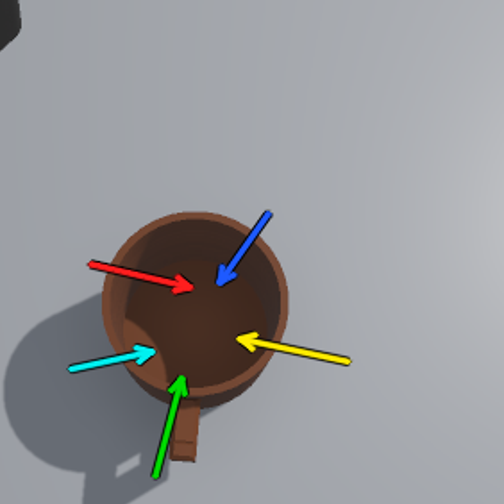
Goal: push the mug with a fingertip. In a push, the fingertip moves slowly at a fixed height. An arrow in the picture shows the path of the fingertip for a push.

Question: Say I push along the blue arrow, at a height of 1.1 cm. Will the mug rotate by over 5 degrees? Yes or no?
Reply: No
